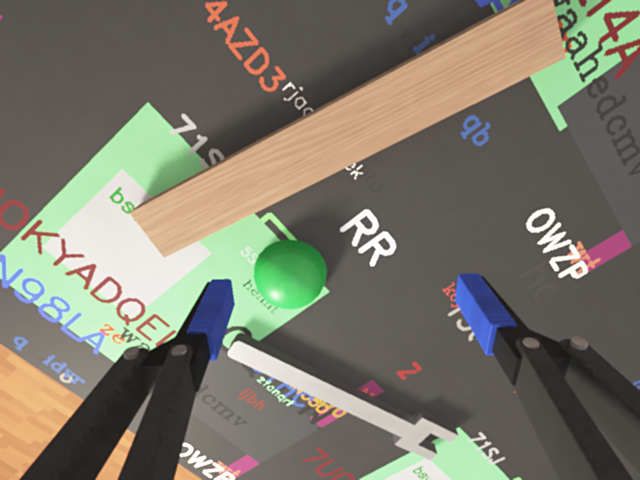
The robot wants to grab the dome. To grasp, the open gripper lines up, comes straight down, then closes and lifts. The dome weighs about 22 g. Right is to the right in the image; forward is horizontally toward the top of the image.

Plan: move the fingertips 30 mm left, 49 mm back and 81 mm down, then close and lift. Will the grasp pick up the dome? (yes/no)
no
